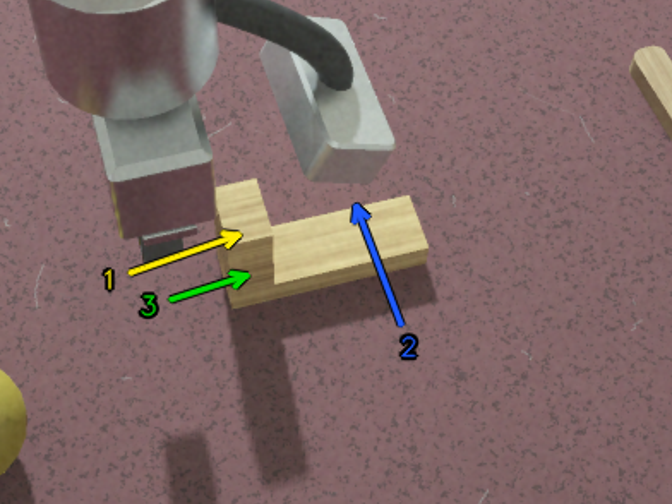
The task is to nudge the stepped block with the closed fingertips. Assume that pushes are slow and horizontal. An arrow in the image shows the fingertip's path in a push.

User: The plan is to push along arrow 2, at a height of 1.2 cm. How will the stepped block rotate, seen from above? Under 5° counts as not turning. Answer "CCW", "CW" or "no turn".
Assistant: CCW
